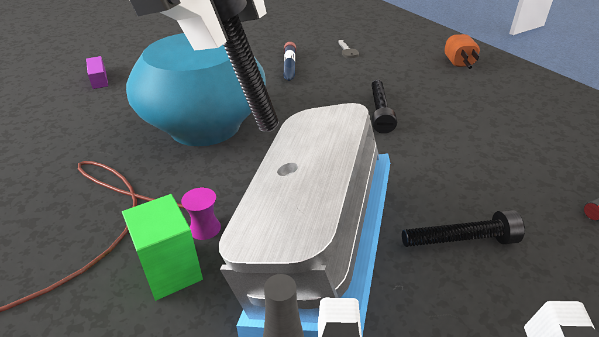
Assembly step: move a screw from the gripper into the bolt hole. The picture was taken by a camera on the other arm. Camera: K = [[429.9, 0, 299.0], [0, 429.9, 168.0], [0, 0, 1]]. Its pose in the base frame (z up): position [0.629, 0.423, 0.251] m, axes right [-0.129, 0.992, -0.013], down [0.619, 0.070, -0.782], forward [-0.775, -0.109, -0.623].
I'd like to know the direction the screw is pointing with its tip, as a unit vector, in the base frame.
[-0.15, 0.22, -0.96]
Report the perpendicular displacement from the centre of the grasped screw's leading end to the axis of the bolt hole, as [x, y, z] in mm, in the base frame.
[-1.8, 0.2, 0.0]
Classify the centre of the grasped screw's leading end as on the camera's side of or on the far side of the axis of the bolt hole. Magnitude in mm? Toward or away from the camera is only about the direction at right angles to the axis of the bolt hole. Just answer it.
Camera's side, 1.6 mm
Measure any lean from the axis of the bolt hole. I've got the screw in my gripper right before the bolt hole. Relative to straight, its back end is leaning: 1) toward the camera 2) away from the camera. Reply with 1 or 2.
1
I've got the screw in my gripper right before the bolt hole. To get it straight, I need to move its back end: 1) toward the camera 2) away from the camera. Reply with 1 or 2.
2
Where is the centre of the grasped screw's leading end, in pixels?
[268, 125]
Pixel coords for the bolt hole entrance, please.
[287, 169]
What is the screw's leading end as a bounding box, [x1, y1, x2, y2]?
[259, 118, 278, 132]
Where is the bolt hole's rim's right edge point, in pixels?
[297, 165]
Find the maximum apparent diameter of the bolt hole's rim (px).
22 px
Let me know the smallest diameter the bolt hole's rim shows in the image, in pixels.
11 px
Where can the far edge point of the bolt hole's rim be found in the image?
[285, 164]
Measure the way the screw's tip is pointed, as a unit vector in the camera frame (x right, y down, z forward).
[0.25, 0.67, 0.69]
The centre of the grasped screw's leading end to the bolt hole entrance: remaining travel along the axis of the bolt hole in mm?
32.0 mm
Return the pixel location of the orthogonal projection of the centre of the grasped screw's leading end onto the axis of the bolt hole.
[269, 123]
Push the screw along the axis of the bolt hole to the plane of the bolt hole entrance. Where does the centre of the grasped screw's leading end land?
[286, 171]
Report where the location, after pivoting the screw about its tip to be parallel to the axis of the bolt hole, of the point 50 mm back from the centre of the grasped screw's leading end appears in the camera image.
[235, 39]
